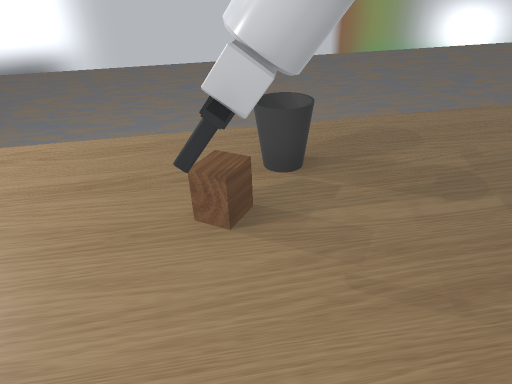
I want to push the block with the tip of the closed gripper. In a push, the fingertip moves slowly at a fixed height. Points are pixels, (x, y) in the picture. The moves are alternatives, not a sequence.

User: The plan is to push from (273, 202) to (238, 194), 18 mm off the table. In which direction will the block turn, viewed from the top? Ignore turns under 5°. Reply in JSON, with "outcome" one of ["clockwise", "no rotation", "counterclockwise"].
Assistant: {"outcome": "counterclockwise"}

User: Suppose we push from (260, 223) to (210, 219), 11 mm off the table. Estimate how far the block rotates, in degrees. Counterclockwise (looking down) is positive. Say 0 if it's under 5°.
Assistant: -34

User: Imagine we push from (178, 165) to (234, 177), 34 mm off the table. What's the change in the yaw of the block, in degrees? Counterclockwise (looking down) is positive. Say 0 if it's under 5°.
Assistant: -62

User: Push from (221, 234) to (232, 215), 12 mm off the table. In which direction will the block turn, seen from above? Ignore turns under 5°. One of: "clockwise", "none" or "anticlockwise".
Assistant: anticlockwise

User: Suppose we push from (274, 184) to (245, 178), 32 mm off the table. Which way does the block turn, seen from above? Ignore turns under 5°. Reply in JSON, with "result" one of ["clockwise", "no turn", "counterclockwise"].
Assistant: {"result": "counterclockwise"}

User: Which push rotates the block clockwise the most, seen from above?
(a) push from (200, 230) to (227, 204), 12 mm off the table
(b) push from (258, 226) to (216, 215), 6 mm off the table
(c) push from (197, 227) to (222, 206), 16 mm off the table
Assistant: (b)
